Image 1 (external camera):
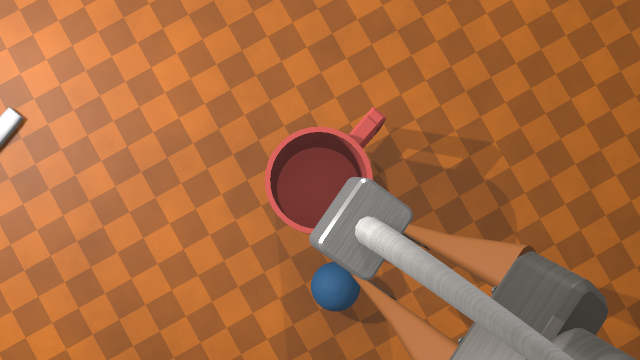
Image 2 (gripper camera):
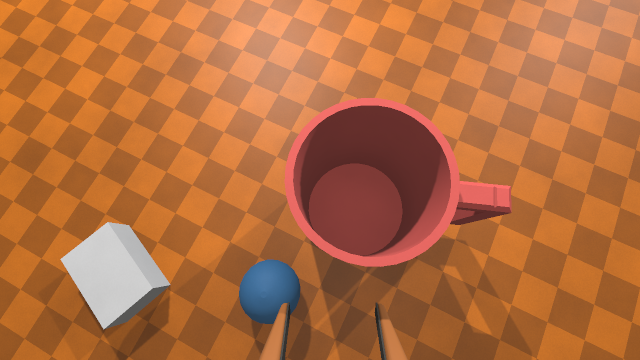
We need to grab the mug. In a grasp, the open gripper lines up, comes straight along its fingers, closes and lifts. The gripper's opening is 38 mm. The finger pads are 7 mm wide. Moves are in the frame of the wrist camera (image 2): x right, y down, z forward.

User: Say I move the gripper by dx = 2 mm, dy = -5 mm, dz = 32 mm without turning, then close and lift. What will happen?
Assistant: The fingers miss it, and close on air.
